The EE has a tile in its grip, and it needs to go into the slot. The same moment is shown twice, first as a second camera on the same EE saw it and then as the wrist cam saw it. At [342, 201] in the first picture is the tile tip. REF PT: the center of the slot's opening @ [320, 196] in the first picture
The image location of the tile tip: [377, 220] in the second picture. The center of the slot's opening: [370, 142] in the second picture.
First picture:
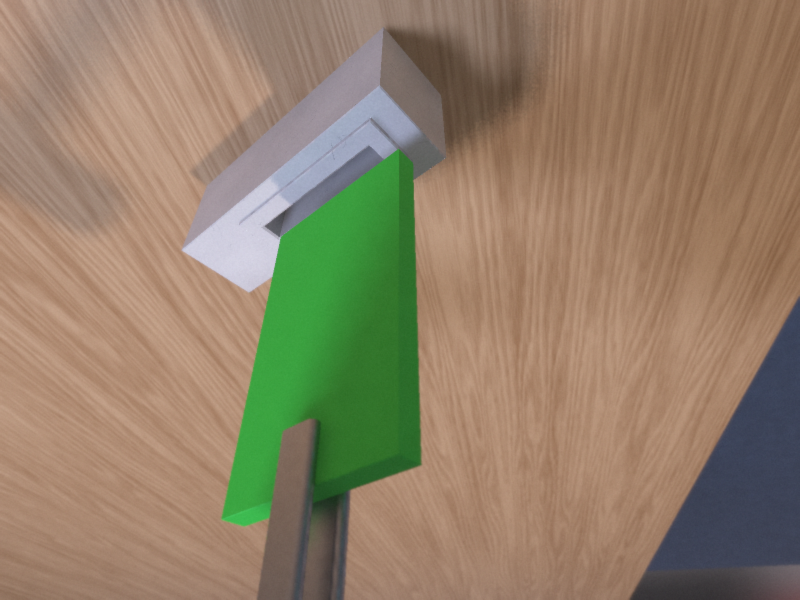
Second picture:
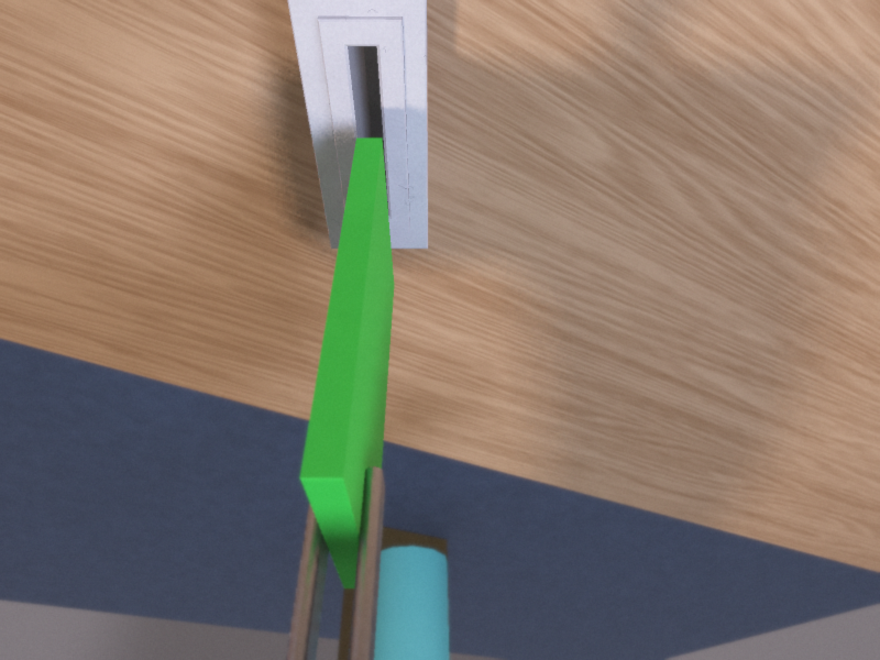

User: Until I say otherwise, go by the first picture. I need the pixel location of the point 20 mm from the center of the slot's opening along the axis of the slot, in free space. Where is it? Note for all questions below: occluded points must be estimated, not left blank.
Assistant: [313, 237]

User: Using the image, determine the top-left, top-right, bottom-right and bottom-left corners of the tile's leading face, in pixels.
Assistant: [280, 236], [398, 148], [413, 162], [295, 246]

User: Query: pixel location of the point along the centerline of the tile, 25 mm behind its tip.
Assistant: [336, 261]

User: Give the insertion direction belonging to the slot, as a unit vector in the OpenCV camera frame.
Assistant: [0.01, -0.75, 0.66]

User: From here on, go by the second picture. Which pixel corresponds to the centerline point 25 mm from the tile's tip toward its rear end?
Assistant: [370, 285]

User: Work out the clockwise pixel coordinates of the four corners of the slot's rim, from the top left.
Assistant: [347, 47], [376, 47], [388, 217], [365, 217]

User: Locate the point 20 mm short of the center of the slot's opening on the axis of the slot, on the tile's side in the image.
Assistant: [365, 187]

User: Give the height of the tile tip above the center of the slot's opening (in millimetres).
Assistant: 16 mm

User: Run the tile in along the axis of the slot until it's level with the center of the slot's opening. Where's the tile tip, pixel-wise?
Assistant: [380, 185]

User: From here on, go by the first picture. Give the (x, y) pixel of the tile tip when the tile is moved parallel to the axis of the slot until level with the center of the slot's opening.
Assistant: [346, 170]

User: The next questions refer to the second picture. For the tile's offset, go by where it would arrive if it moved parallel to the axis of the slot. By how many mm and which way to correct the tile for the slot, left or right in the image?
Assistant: 4 mm left

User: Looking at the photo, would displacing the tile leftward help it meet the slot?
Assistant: Yes

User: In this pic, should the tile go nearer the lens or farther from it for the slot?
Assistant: Nearer

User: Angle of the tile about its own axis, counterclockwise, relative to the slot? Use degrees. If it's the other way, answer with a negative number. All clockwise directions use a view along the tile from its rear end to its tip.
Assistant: 0
